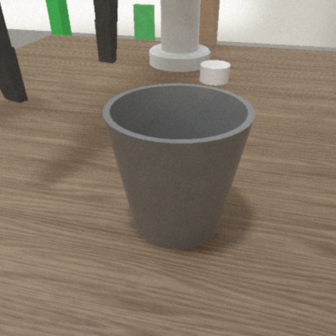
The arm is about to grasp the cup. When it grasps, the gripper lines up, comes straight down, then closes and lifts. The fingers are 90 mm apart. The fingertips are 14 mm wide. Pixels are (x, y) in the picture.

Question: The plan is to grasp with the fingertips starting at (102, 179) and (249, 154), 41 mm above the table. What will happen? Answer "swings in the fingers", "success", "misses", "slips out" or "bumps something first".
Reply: success
